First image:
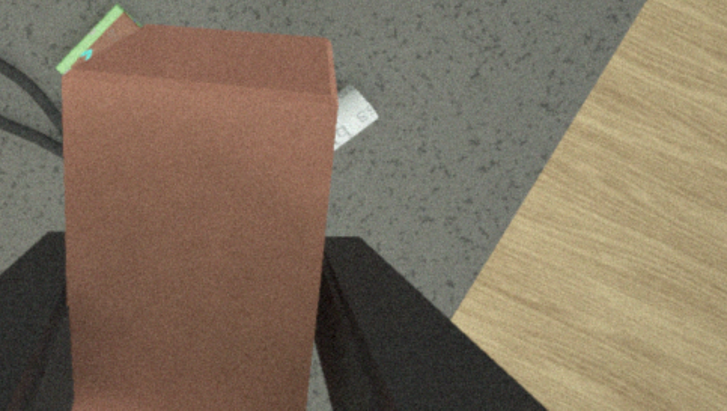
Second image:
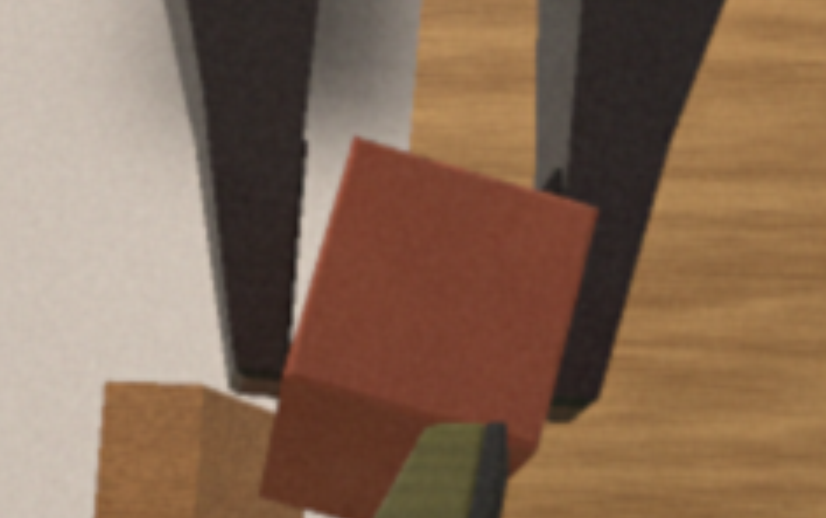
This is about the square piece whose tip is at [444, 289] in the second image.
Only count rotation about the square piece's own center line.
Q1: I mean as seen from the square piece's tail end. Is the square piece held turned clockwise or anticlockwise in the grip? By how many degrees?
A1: 12 degrees anticlockwise

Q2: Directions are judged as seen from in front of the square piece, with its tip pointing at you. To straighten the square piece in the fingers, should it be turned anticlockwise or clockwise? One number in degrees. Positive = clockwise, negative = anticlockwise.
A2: -12

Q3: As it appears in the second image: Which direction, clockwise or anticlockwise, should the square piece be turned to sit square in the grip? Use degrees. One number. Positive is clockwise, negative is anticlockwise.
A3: -12

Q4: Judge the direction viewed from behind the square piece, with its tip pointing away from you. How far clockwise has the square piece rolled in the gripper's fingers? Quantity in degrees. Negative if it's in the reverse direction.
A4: -12
